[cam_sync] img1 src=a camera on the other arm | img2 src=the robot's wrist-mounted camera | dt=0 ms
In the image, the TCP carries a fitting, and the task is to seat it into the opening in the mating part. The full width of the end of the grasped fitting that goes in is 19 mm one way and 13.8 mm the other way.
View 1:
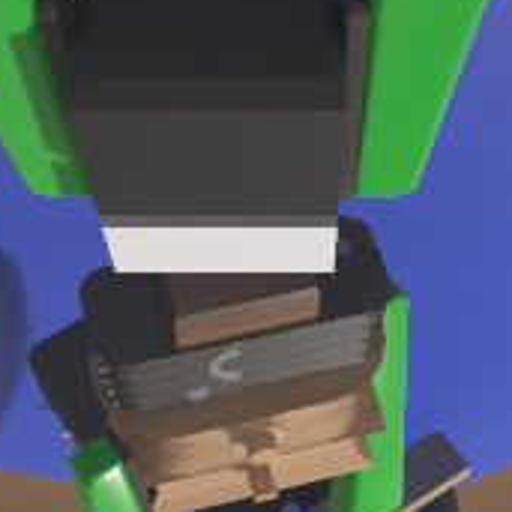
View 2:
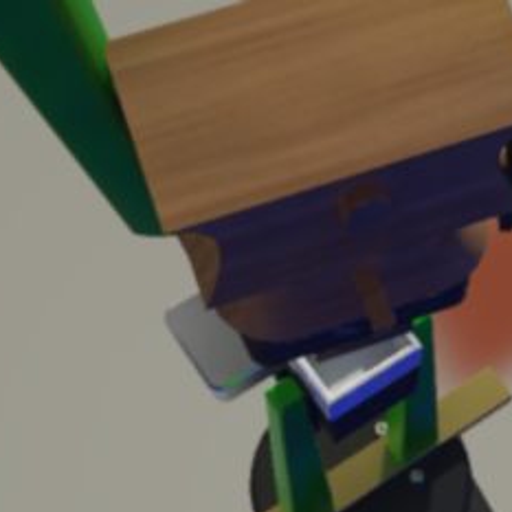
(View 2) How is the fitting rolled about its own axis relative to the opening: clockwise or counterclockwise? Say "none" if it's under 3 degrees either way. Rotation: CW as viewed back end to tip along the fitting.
Clockwise
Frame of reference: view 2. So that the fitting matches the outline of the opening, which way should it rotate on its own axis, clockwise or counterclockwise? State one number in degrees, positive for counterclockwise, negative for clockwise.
+15
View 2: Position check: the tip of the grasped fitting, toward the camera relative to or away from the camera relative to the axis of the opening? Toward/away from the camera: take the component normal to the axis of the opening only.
Toward
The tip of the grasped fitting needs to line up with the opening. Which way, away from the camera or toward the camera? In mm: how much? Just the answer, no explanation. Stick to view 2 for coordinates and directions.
Away, 2 mm
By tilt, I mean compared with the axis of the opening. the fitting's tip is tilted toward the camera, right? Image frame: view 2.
no
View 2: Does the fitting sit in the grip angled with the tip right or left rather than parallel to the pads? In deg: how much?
Left, 1 degree
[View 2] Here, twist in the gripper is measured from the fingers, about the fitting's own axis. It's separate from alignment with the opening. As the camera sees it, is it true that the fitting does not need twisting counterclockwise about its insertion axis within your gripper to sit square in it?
Yes
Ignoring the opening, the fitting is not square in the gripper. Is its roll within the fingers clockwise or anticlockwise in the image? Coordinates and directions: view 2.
Anticlockwise
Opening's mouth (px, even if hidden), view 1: (226, 202)
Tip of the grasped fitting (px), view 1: (234, 258)
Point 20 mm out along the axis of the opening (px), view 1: (237, 306)
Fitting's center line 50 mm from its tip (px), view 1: (243, 429)
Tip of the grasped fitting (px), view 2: (353, 317)
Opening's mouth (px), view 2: (350, 342)
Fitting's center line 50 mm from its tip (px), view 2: (329, 90)
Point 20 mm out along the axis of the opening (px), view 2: (345, 287)
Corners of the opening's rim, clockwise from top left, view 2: (292, 341), (369, 293), (408, 344), (331, 393)
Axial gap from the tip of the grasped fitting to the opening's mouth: 12 mm
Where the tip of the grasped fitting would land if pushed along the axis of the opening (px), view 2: (355, 349)
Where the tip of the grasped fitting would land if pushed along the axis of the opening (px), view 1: (227, 188)
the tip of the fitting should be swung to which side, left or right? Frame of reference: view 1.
left
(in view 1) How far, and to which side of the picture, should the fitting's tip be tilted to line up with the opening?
2° to the left
